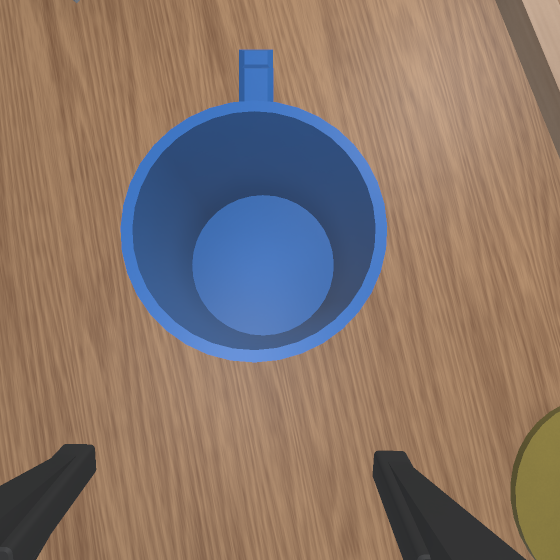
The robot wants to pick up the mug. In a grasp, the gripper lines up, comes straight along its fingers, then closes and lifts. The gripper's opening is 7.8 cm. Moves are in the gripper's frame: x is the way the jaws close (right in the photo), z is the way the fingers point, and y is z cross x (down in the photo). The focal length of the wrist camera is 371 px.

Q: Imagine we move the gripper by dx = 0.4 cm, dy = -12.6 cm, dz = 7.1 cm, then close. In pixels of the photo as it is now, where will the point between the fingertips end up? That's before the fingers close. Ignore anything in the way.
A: (266, 74)

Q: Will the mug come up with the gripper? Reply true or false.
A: true
